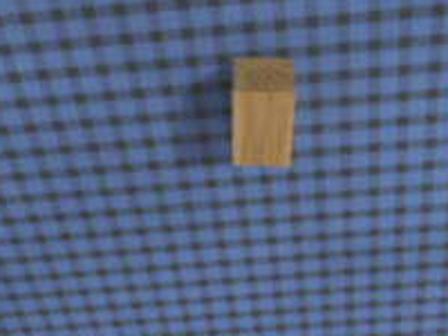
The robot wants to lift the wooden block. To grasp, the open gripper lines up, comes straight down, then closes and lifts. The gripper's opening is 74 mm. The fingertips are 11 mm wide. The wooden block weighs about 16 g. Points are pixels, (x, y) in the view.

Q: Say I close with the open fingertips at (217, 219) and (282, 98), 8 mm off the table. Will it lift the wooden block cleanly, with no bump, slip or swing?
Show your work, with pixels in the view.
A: Way in: a finger hits the wooden block at (293, 116).
Answer: No.
